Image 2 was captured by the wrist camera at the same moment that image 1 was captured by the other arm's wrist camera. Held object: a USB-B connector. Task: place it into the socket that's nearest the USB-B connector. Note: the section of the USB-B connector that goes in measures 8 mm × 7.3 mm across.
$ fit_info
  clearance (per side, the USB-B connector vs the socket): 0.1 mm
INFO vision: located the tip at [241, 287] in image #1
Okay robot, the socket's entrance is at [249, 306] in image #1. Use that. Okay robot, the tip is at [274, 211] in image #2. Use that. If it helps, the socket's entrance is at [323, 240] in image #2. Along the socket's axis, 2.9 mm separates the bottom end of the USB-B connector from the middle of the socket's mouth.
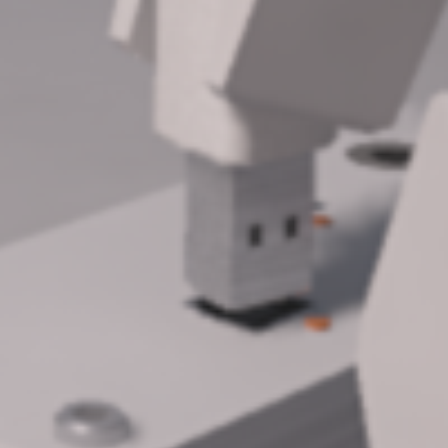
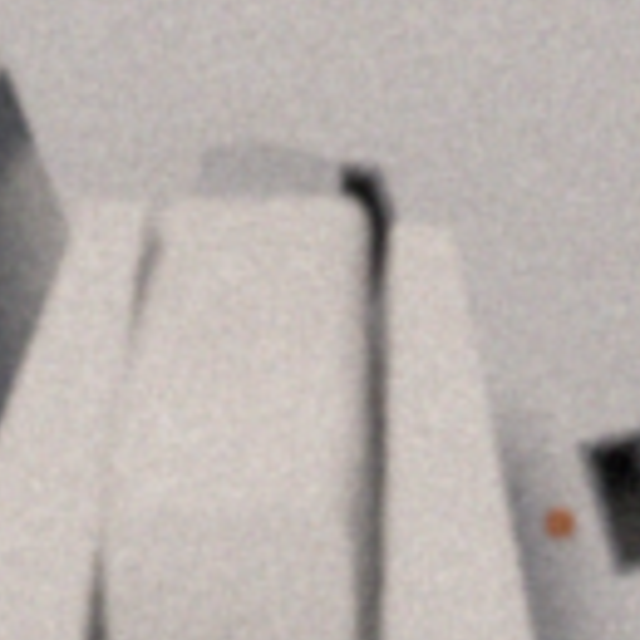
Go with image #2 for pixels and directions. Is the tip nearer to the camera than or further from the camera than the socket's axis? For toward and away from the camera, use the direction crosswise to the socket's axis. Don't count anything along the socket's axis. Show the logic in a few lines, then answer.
Image #2: tip at [274, 211], socket at [323, 240]
Image #1: tip at [241, 287], socket at [249, 306]
Let g be the gap along the axis, d the offset away from image #2's camera, and s the offset to the right in image #2
s ≈ -2.7 mm
In image #2 it looks -1.4 mm out along the axis: 0.39 g + 0.92 d + 0.02 s = -1.4
In image #1 it looks 1.4 mm out along the axis: 0.94 g + 0.19 d + 0.28 s = 1.4
Solving: g = 2.8 mm, d = -2.7 mm
=> Nearer
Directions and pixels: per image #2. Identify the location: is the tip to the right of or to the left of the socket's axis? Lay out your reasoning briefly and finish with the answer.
Tip at [274, 211], socket at [323, 240]
Gap along the axis ≈ 2.9 mm
Pushed straight in, it lands at [276, 192]
Its miss has a component of 49.4 px to the left
Scale that way ≈ 18.04 px/mm
Offset = 49.4 / 18.04 = 2.7 mm
=> Left
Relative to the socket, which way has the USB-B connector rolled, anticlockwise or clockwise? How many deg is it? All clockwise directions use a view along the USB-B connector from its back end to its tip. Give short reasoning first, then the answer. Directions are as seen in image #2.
Across its tip, its midline runs from [207, 213] to [342, 209]
Matched to the socket, that would run from [210, 230] to [339, 193]
So it's rolled about 15° clockwise
=> Clockwise, 15 degrees
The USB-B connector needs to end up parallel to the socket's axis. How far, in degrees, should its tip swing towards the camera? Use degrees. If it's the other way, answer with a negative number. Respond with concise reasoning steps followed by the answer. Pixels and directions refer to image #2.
Tip at [274, 211]
30 mm back along its center line: [248, 461]
If it were straight, that would be at [251, 475]
The difference has a component of 13.6 px nearer to the camera
At about 20.46 px/mm, that's 13.6 / 20.46 = 0.7 mm
Its back end leans asin(0.7 / 30) = 1° that way, so its tip points further from the camera
=> 1
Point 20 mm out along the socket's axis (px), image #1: [260, 62]
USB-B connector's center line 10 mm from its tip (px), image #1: [244, 165]
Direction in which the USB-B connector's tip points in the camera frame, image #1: [0.02, 0.95, 0.30]
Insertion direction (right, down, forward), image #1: [0.00, 0.96, 0.29]
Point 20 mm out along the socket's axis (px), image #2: [316, 401]
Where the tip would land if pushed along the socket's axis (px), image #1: [239, 321]
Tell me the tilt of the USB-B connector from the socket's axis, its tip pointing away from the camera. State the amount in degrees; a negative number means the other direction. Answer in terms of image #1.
1
